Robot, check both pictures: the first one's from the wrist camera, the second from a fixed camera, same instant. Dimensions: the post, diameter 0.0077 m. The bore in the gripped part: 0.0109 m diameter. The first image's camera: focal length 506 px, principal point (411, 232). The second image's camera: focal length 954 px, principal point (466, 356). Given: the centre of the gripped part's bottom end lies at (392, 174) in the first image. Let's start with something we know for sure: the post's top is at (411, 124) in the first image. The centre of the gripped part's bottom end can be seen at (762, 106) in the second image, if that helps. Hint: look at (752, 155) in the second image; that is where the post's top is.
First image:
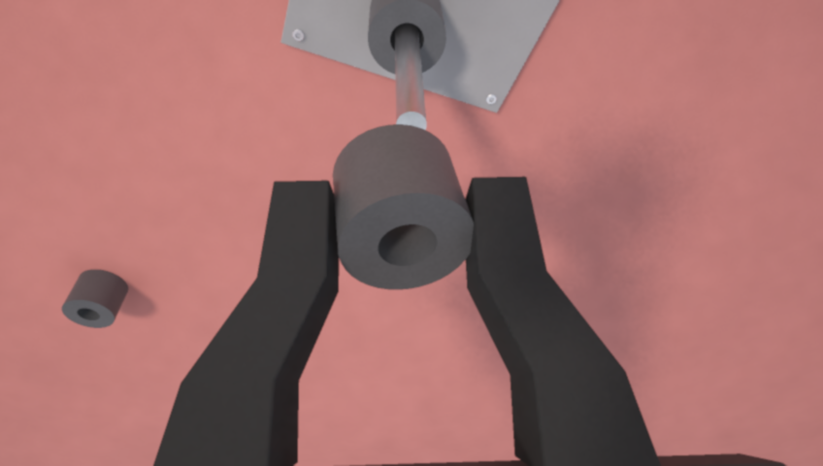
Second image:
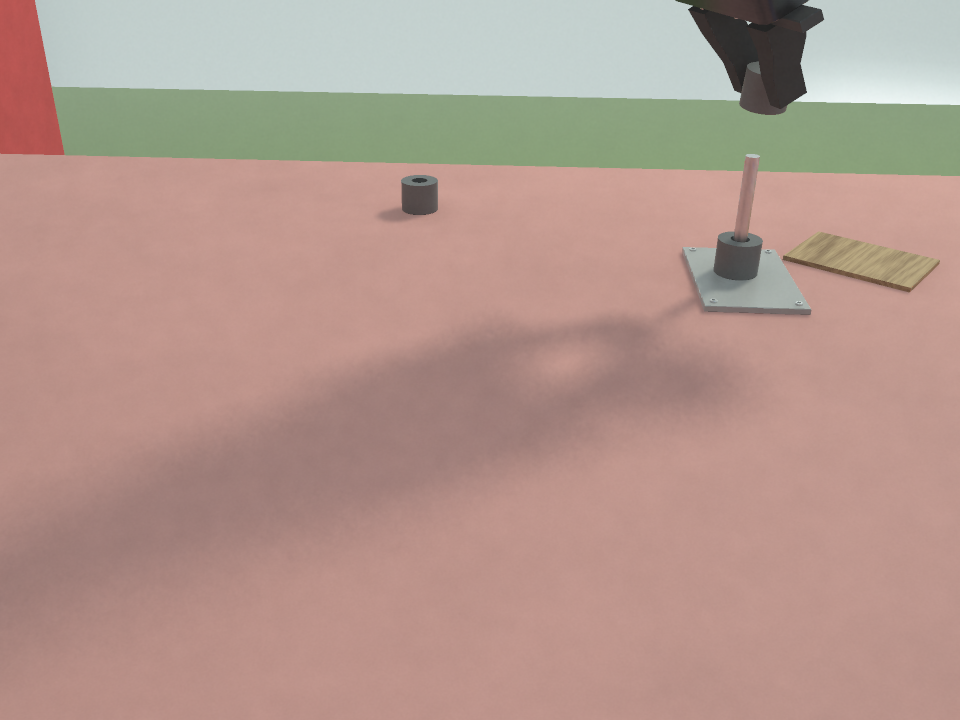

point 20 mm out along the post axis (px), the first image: (413, 175)
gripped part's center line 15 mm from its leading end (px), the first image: (403, 224)
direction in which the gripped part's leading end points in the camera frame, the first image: [-0.16, -0.70, 0.69]
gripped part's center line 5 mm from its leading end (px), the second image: (764, 97)
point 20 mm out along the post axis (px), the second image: (758, 119)
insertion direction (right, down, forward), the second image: [-0.01, 0.88, 0.47]
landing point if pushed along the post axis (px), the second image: (755, 153)
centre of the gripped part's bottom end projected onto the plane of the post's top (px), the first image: (392, 109)
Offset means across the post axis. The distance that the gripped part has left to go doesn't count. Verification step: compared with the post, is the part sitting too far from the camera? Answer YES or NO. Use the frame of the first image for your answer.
NO
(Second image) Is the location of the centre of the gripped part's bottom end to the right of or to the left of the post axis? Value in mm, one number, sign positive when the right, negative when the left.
1.2
